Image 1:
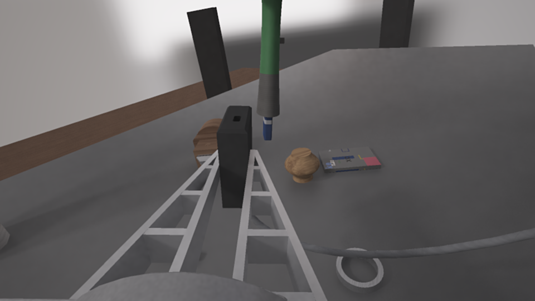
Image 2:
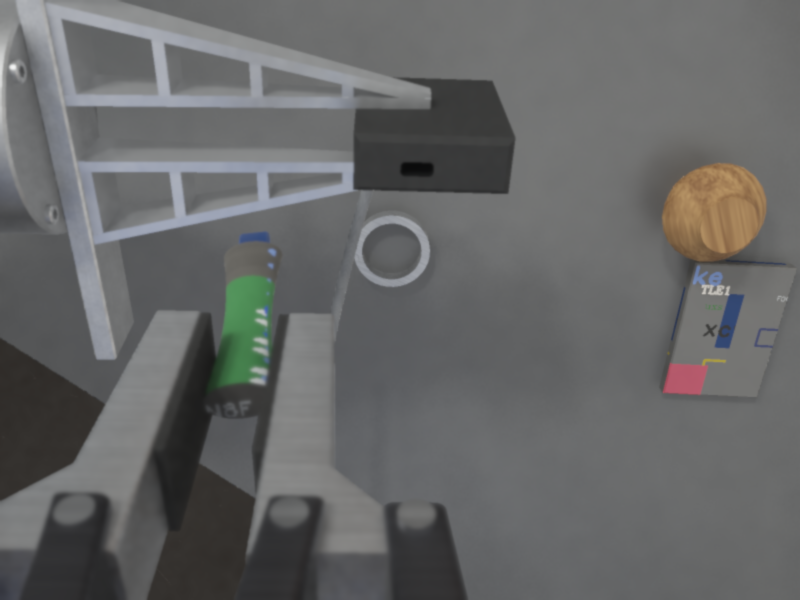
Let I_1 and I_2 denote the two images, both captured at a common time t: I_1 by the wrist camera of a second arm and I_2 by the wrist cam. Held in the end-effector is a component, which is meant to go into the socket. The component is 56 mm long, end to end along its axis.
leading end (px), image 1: [267, 137]
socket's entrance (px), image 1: [236, 118]
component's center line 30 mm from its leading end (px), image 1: [270, 43]
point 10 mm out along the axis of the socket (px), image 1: [236, 98]
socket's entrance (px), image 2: [417, 169]
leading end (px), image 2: [254, 237]
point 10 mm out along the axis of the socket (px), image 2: [418, 187]
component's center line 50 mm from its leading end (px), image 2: [242, 377]
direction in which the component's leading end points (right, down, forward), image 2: [-0.11, -0.56, 0.82]
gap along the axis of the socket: 7.2 mm
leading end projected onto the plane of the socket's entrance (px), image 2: [259, 222]
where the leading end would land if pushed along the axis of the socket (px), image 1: [266, 155]
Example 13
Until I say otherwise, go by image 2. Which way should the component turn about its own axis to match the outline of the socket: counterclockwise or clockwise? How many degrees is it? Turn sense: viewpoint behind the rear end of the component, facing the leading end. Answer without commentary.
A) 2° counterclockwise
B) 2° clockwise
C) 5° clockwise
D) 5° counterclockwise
C
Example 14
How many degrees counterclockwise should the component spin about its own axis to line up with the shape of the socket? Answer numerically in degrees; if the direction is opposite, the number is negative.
-5
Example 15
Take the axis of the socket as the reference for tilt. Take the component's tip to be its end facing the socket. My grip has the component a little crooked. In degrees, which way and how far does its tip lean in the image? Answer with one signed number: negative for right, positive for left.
6°
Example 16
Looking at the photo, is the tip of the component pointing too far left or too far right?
It's pointing too far left.
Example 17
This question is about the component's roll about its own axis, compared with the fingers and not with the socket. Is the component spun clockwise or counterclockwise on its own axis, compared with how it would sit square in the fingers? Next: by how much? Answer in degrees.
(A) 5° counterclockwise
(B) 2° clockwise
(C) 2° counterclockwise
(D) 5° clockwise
A
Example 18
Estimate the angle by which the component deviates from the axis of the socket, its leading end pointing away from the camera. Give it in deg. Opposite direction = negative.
0
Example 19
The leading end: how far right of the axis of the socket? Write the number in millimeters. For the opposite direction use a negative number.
-34.5
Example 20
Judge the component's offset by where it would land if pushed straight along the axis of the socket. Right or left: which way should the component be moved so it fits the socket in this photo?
right
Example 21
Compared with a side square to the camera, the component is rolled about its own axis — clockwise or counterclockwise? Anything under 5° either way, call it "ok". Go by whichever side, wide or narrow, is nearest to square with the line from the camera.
counterclockwise
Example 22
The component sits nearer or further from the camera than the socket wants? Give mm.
Further, 18.6 mm.
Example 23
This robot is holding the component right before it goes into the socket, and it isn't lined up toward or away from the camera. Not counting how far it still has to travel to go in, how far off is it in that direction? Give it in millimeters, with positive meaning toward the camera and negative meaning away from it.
-18.6 mm
